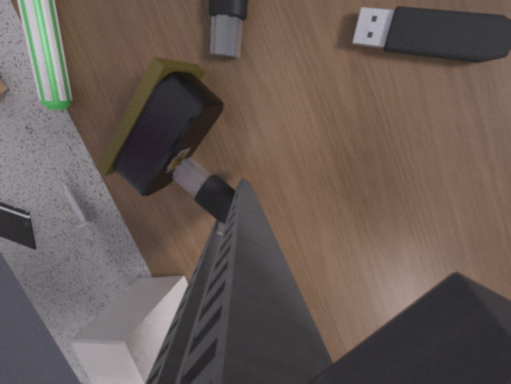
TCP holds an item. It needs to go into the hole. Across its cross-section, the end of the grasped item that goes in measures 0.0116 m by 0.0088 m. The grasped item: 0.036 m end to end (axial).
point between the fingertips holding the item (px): [232, 201]
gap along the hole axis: 3.5 mm

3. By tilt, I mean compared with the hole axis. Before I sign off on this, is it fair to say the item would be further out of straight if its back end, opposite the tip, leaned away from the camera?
No

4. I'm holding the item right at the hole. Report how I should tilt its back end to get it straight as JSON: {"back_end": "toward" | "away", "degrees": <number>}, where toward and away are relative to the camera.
{"back_end": "away", "degrees": 4}

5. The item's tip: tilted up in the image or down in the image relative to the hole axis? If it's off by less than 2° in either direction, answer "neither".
down

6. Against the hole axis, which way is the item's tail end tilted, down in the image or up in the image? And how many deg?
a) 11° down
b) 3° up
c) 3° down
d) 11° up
b
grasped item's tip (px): [180, 167]
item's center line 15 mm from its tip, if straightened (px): [203, 188]
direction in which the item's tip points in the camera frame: [-0.77, -0.63, 0.07]
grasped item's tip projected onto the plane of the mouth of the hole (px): [175, 162]
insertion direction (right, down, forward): [-0.73, -0.68, 0.01]

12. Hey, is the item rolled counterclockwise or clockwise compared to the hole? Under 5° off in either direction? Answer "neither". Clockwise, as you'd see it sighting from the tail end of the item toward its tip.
neither
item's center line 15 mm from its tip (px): [204, 187]
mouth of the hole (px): [178, 160]
